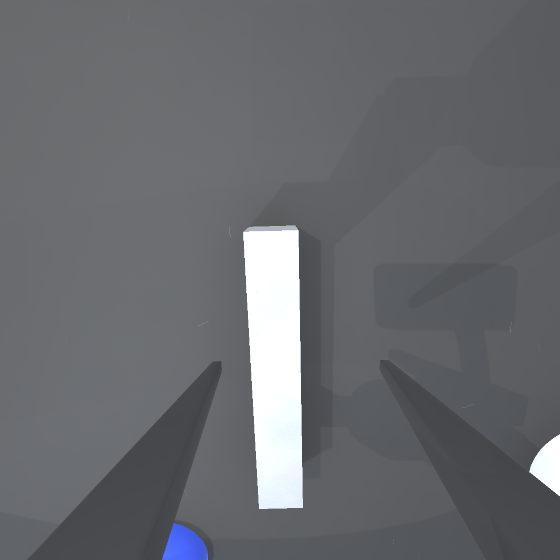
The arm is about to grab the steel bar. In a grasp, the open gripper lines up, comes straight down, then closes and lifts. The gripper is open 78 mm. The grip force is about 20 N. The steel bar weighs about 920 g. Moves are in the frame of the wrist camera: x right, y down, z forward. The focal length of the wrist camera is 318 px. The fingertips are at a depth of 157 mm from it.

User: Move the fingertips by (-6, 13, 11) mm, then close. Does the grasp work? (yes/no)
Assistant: yes

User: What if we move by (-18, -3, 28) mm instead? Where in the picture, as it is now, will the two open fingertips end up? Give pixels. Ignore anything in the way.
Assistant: (199, 347) and (333, 346)

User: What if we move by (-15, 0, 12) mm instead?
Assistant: (197, 359) and (344, 358)
